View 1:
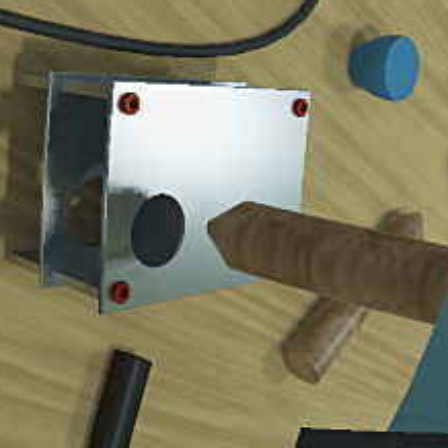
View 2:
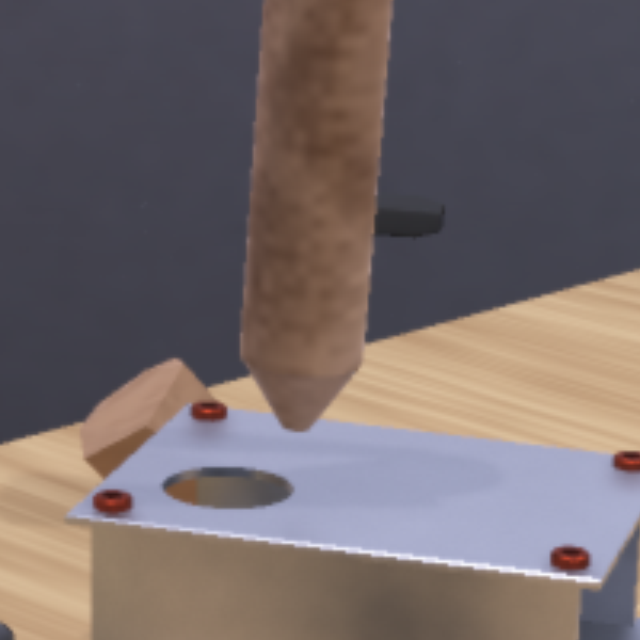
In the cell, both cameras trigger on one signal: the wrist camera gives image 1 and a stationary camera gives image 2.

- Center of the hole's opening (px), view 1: [158, 230]
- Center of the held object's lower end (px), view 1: [211, 227]
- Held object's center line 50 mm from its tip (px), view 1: [372, 268]
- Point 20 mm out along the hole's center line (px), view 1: [212, 246]
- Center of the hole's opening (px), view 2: [228, 487]
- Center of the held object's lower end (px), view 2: [296, 426]
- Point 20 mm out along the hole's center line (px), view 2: [231, 360]
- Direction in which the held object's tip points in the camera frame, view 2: [-0.10, 0.93, 0.37]
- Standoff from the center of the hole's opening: 10.2 mm
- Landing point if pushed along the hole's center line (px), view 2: [294, 490]
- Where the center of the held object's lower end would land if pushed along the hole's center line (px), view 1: [185, 219]

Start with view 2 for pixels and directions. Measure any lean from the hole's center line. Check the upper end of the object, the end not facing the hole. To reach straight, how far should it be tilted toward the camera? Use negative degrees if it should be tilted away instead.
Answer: -1.7°

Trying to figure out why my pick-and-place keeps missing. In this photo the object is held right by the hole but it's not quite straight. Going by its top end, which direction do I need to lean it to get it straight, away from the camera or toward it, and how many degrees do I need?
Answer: Away from the camera, 1.7°
